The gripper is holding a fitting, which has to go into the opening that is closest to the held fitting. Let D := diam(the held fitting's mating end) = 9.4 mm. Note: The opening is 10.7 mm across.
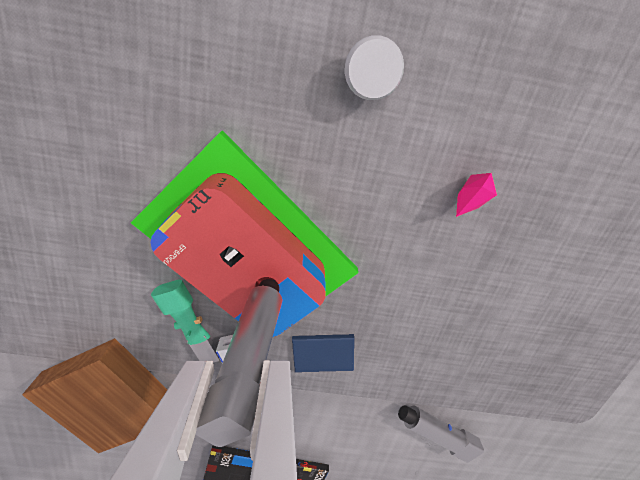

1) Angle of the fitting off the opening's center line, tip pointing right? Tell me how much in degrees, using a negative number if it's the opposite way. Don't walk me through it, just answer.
5.2

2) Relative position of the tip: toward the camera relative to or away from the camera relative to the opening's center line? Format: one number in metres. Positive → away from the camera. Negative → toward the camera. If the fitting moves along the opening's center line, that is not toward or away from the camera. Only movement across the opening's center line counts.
-0.0020

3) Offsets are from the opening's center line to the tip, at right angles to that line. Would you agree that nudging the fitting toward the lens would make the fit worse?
Yes

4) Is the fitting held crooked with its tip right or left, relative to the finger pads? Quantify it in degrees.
6.8° right

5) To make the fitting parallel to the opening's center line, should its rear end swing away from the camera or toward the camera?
Toward

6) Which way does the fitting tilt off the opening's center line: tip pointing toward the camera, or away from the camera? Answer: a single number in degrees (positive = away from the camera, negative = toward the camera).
-7.9

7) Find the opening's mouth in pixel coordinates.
x=266, y=287

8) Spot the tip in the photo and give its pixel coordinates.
x=269, y=286

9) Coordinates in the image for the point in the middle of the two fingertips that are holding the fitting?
x=239, y=364

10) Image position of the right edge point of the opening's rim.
x=278, y=289

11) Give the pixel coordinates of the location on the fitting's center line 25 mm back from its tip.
x=255, y=328

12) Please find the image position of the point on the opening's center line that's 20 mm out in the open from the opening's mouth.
x=261, y=315

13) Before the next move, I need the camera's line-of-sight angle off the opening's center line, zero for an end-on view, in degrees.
35.8

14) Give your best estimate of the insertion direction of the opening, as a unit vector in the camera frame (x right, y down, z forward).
[-0.01, -0.47, 0.88]

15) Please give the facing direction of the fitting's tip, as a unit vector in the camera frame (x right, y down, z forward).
[0.11, -0.56, 0.82]

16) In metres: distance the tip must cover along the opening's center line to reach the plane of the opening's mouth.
0.0020 m

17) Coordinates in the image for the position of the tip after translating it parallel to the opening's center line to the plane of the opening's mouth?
x=270, y=284
